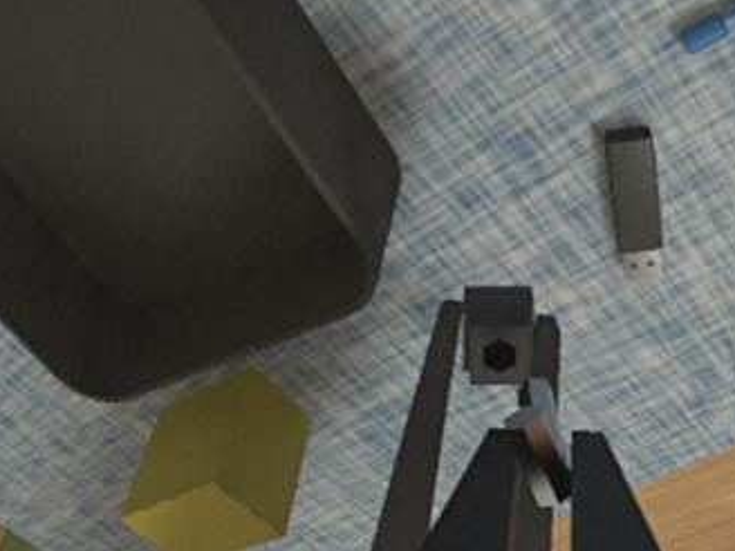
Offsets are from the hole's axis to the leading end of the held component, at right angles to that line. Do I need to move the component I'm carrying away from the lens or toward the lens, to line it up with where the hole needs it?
I need to move it toward the lens.
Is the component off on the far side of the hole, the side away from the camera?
Yes
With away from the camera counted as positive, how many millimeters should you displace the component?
-3.8 mm
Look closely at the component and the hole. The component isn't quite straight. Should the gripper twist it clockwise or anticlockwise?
clockwise
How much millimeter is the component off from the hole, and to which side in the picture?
6.0 mm to the right
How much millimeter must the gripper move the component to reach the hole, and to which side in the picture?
6.0 mm to the left
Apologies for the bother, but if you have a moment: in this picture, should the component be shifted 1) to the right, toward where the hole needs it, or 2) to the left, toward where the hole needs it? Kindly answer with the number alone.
2
